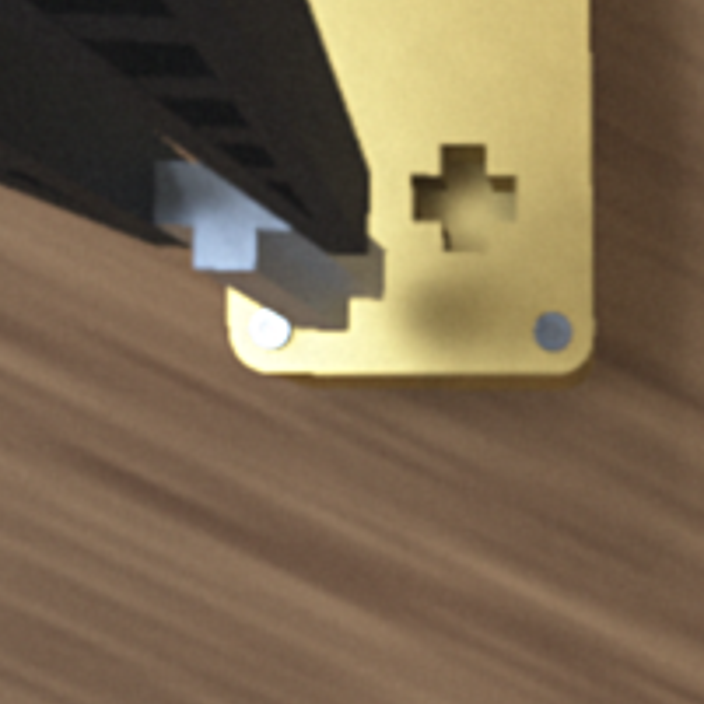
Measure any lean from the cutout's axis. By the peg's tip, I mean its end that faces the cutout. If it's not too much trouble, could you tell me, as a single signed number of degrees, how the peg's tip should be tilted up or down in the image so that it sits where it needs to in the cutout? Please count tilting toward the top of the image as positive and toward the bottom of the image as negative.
+5°
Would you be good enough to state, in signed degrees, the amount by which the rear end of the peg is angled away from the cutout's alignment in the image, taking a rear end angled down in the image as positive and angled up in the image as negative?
-5°
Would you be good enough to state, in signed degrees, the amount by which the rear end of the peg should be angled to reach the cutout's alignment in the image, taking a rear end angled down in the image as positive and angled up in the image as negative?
+5°
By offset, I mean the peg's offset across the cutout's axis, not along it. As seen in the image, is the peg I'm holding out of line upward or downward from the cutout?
downward
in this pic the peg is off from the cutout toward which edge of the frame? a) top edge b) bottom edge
b
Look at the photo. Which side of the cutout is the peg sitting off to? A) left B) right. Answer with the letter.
A
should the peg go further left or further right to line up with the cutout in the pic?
further right
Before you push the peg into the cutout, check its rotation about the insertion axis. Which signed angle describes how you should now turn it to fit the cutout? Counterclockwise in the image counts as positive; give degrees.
+3°
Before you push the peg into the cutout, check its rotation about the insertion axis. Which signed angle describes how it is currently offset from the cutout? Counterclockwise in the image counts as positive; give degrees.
-3°
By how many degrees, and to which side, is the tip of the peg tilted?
7° to the right
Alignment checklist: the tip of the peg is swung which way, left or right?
right
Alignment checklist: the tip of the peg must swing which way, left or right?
left
